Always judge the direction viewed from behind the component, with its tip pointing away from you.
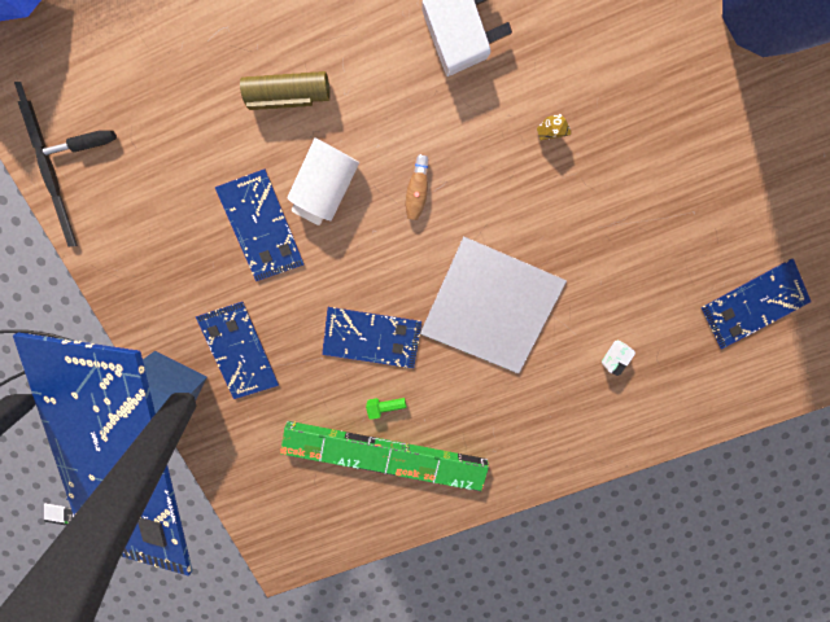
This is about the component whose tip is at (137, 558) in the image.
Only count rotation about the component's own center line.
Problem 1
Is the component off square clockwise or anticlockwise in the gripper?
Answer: clockwise
